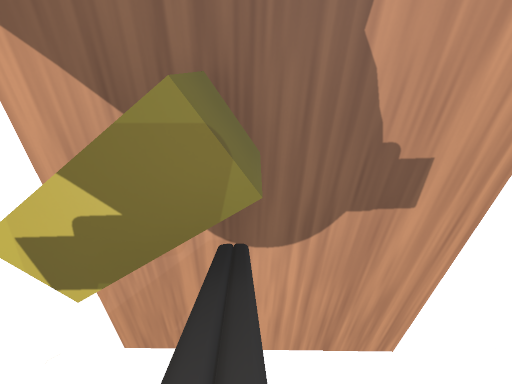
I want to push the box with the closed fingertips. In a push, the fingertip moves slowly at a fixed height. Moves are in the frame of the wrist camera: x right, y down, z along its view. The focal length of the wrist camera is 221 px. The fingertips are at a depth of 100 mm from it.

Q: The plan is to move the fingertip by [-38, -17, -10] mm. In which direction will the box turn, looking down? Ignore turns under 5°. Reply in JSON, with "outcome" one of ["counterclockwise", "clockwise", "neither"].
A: {"outcome": "clockwise"}
